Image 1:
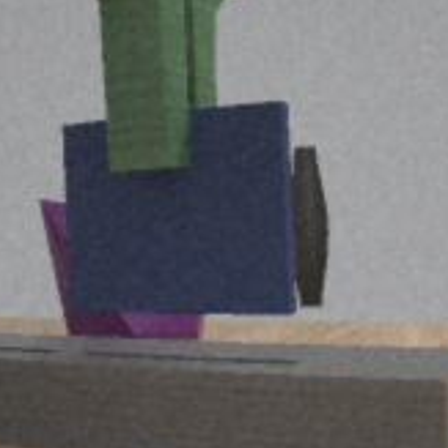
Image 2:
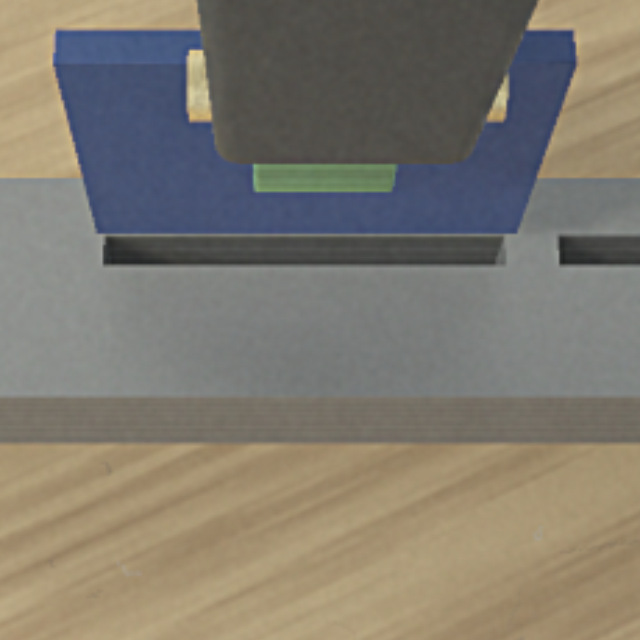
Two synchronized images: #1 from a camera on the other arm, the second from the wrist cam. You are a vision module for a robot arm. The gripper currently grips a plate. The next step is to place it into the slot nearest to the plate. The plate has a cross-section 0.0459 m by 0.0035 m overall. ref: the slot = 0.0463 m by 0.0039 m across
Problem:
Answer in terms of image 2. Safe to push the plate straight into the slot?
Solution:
Yes. It's lined up and straight, so slide it straight in.

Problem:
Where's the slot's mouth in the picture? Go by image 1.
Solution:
x=180, y=357

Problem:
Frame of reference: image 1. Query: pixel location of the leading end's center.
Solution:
x=177, y=312

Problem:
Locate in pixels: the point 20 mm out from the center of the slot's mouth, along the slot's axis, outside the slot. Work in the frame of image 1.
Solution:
x=174, y=251

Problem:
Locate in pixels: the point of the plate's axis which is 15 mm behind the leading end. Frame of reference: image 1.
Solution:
x=172, y=232

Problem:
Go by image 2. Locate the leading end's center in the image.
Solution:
x=306, y=219

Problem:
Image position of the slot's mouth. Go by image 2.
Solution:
x=304, y=250

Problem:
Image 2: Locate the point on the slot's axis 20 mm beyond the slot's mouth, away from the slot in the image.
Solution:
x=308, y=173

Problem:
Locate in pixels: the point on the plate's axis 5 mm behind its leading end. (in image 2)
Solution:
x=307, y=200

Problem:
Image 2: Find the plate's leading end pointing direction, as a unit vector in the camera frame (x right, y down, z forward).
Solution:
[0.00, 0.44, 0.90]

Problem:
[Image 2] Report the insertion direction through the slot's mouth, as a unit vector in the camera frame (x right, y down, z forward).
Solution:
[0.00, 0.44, 0.90]

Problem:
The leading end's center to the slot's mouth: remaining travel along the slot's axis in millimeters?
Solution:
8.6 mm

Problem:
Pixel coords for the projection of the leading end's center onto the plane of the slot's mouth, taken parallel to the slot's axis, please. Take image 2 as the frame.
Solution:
x=305, y=250

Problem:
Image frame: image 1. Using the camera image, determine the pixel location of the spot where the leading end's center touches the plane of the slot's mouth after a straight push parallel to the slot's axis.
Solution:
x=179, y=357

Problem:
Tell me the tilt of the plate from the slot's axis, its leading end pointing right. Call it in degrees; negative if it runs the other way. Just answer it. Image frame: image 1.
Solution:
-0.1

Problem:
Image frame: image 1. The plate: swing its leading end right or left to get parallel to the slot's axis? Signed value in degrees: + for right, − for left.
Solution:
+0.1
